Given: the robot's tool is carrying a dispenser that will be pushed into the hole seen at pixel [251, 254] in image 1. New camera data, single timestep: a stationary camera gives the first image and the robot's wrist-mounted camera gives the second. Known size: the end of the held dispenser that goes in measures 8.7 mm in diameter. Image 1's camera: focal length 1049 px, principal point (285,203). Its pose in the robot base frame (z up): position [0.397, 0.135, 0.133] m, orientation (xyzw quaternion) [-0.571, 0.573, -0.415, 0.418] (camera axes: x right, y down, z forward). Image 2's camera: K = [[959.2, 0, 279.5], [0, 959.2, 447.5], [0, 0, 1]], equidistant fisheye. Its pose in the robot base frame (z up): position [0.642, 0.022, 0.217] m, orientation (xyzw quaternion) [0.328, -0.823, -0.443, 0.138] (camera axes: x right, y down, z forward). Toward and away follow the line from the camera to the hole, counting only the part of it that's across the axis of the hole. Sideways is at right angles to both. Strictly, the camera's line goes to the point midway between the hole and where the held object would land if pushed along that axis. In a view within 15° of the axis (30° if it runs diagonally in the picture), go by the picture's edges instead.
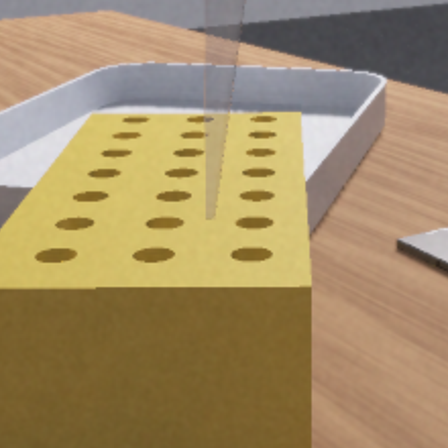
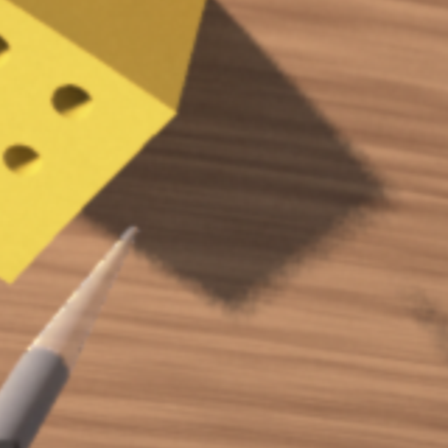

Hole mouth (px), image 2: (71,102)
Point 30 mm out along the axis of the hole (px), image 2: (37,193)
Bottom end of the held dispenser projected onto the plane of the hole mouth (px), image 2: (146,180)
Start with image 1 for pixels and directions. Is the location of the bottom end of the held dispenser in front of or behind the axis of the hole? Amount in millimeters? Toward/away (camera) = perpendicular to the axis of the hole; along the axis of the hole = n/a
In front, 24 mm
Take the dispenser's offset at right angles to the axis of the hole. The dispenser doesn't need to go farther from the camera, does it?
Yes, it does.
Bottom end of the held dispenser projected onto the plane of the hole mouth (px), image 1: (212,299)
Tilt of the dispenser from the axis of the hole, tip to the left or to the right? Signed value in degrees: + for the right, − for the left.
-5
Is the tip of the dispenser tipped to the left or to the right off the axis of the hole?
Left
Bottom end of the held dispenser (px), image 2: (134,229)
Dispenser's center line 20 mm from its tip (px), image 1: (217,111)
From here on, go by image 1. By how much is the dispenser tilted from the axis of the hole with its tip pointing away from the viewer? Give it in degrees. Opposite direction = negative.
-14
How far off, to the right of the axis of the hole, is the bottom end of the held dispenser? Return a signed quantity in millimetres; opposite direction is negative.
-8
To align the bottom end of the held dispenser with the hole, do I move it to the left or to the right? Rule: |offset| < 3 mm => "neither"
Right
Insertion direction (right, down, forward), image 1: [0.01, 0.95, 0.31]
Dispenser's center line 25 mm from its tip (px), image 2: (92,294)
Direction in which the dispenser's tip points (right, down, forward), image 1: [-0.07, 1.00, 0.06]
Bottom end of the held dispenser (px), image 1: (210,218)
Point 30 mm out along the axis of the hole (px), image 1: (249,117)
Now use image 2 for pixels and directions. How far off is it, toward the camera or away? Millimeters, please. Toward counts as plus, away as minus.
-15 mm
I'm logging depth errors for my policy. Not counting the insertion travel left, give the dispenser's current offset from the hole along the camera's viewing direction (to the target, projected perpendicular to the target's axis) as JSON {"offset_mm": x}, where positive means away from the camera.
{"offset_mm": 15}
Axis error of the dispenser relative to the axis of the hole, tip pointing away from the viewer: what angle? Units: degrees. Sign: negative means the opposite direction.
9
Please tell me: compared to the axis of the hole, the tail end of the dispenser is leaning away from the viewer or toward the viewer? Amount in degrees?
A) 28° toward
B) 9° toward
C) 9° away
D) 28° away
B
